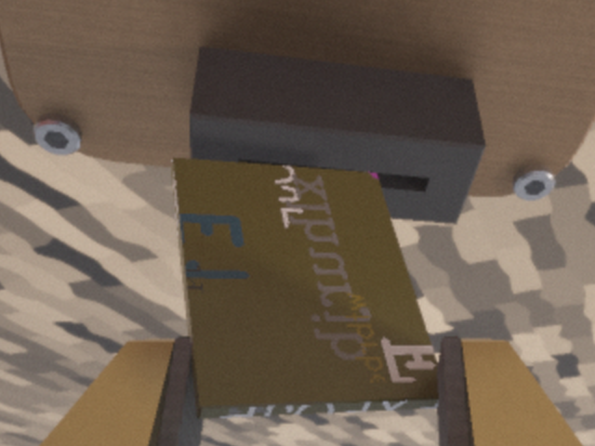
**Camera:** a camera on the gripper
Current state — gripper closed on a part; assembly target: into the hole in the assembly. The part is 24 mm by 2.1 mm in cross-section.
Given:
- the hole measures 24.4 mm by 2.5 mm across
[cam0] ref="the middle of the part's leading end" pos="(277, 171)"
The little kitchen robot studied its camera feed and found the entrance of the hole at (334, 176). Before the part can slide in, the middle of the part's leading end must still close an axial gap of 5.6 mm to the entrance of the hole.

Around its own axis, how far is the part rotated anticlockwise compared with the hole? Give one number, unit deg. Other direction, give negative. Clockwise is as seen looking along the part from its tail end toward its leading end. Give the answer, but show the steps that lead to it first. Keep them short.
Across its leading end, its midline runs from (171, 163) to (373, 178)
Matched to the hole, that would run from (171, 173) to (376, 168)
So it's rolled about 7° clockwise
Answer: -7
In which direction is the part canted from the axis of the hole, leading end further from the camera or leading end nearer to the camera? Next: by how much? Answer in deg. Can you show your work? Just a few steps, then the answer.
If it were straight, the part would be seen about 42° from end-on
It's seen about 44° from end-on
Its tail end leans 44 - 42 = 2° further from the camera, so its leading end points nearer to the camera
Answer: Nearer, 2°
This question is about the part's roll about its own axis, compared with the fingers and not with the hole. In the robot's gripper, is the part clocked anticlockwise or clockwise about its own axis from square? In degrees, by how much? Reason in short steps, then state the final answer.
Across its leading end, its midline runs from (171, 163) to (373, 178)
Square in the fingers, that would run from (173, 187) to (378, 155)
So it's rolled about 17° clockwise
Answer: Clockwise, 17°
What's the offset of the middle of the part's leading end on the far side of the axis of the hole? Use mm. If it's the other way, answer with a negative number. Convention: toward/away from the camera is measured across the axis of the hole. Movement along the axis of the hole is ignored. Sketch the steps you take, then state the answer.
Leading end at (277, 171), hole at (334, 176)
Gap along the axis ≈ 5.6 mm
Pushed straight in, it lands at (278, 139)
Its miss has a component of 35.1 px nearer to the camera
Scale that way ≈ 6.21 px/mm
Offset = 35.1 / 6.21 = 5.7 mm
Answer: -5.7
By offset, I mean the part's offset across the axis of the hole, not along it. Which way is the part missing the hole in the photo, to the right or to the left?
It's missing it to the left.
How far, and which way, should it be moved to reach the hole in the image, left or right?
6.9 mm right
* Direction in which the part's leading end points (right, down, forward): [-0.22, -0.80, 0.56]
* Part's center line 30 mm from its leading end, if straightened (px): (268, 391)
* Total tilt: 10°
